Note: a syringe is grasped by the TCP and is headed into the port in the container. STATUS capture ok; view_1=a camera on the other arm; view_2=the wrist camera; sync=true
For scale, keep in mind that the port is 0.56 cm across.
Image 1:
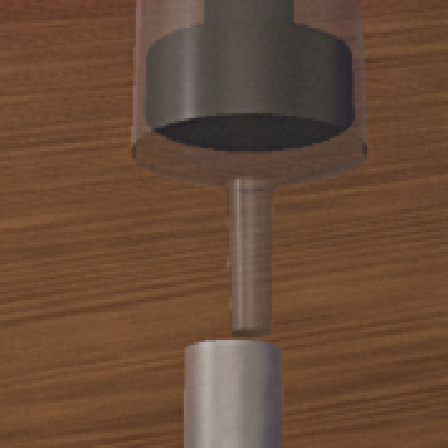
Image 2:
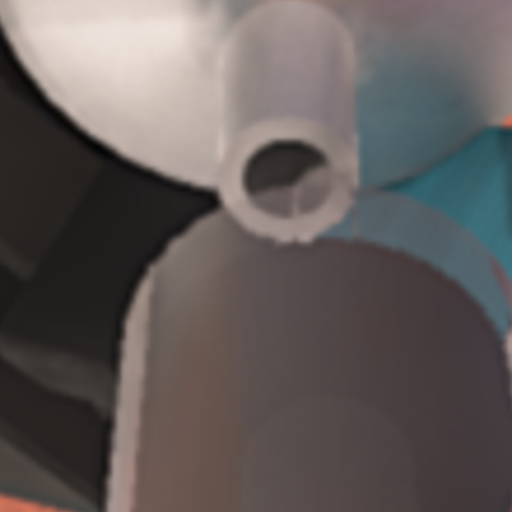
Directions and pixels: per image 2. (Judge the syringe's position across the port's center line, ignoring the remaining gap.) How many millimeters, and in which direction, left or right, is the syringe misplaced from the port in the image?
2.3 mm, right
